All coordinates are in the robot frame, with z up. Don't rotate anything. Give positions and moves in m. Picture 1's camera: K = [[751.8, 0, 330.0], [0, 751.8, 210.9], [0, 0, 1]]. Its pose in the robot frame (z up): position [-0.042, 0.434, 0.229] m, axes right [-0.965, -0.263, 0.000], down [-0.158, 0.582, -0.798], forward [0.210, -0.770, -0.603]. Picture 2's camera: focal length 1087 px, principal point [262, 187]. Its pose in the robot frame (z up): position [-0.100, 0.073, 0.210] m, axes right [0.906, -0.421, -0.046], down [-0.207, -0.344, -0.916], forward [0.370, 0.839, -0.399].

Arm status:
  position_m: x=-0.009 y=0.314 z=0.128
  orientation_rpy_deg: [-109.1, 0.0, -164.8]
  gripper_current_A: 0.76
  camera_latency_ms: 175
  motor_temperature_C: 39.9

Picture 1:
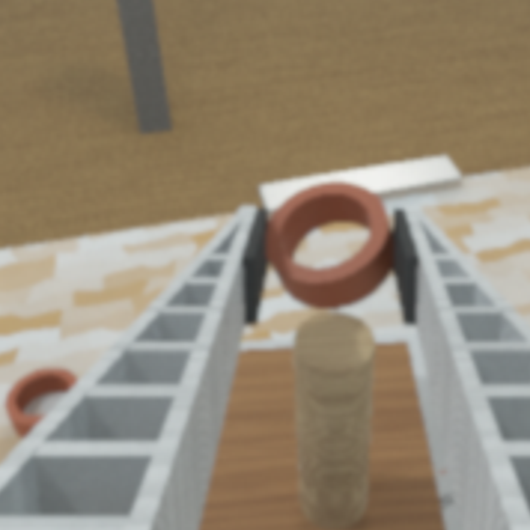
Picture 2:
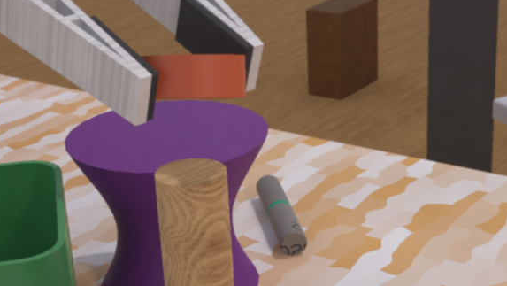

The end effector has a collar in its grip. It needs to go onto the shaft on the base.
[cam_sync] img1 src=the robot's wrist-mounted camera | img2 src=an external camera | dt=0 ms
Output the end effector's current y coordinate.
0.314
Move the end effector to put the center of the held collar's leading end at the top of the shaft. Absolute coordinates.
x=-0.010 y=0.318 z=0.107
